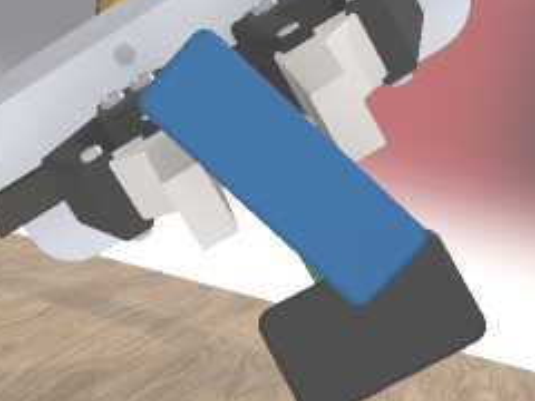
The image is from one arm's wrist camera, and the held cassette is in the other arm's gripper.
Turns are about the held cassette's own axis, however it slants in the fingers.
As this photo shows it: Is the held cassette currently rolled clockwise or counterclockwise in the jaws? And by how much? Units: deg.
counterclockwise, 17°

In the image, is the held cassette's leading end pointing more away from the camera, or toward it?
toward

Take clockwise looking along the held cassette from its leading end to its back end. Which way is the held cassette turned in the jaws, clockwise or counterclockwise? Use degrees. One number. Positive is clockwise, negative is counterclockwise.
-17

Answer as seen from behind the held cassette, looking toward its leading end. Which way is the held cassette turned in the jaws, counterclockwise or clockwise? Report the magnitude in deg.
clockwise, 17°
